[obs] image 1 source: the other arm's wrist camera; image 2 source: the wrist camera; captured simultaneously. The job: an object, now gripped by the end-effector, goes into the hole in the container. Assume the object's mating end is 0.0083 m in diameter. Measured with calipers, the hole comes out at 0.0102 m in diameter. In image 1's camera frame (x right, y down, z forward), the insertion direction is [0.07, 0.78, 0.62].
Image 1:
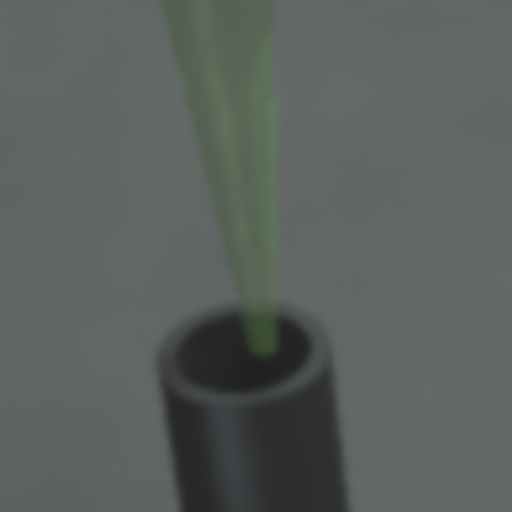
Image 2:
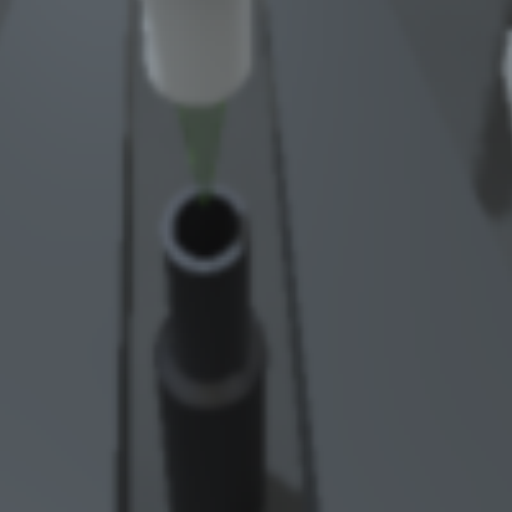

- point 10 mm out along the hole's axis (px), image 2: (204, 190)
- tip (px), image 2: (205, 197)
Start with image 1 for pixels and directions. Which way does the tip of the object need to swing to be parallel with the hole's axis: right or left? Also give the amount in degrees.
0.0 deg
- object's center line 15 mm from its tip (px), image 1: (240, 173)
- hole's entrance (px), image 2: (205, 226)
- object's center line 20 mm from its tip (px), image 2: (201, 122)
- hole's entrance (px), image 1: (243, 351)
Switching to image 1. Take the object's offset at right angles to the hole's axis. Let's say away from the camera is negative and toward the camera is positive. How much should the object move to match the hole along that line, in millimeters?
-2.7 mm
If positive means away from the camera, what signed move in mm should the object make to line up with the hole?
+2.7 mm
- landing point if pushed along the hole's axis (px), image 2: (205, 205)
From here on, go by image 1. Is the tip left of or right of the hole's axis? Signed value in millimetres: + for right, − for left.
1.4
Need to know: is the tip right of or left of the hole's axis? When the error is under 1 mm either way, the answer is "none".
right
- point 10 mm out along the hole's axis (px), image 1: (228, 238)
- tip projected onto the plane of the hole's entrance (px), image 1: (266, 371)
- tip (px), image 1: (263, 347)
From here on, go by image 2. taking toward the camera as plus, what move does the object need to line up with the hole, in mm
+3.1 mm
